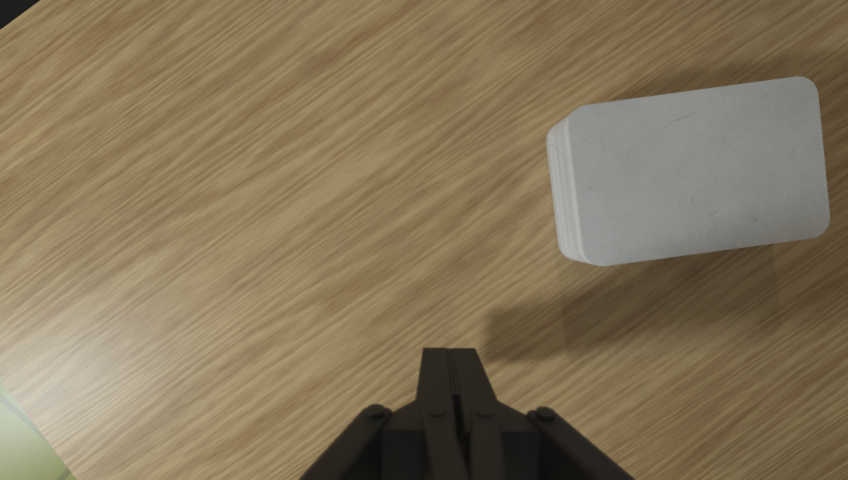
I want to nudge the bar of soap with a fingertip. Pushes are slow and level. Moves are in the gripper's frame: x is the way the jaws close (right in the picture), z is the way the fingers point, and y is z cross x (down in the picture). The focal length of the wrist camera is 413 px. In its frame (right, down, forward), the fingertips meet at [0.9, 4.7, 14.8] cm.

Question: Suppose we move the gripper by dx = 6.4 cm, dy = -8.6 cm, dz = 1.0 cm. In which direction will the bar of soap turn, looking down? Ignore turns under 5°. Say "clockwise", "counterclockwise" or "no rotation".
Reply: clockwise

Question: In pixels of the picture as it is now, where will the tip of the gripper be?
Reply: [636, 130]

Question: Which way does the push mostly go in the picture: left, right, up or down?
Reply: up

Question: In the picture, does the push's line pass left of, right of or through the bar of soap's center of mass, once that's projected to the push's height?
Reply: Left of it

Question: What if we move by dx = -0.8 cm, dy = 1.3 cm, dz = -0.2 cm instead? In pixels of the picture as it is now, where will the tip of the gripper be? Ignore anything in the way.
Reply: [426, 407]

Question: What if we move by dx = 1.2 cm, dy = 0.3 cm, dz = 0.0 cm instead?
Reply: [480, 380]
